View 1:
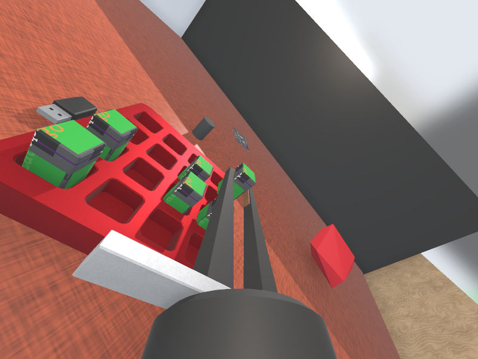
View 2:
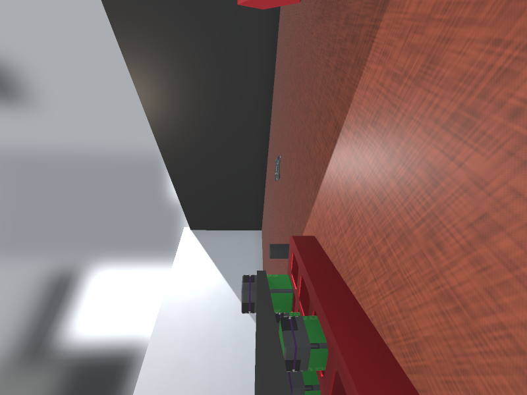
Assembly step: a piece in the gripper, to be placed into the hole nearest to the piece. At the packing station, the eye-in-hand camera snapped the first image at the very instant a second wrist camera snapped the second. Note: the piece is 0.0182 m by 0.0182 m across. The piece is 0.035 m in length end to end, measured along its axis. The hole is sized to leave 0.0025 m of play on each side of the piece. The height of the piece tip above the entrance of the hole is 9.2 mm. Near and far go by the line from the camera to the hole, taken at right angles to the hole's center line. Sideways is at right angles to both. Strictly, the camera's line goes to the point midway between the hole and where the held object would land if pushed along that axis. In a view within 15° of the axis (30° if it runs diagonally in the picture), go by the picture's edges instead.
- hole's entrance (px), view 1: (215, 197)
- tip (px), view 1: (223, 193)
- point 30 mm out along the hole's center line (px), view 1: (236, 180)
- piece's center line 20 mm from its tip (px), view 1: (238, 181)
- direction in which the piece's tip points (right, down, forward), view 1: [-0.72, 0.58, 0.38]
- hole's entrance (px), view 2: (303, 297)
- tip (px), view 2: (290, 292)
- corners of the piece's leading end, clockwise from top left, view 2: (289, 275), (293, 290), (292, 311), (287, 294)
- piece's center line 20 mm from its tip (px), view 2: (263, 293)
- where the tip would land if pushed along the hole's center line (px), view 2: (303, 292)
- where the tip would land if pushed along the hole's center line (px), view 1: (217, 198)
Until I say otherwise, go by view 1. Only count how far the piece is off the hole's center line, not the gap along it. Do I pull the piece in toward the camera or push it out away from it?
Pull it in toward the camera, 3.1 mm.
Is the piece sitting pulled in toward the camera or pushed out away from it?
Pushed out away from the camera, 3.1 mm.
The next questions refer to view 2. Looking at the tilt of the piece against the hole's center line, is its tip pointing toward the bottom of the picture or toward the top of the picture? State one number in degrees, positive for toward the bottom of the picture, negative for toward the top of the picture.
0
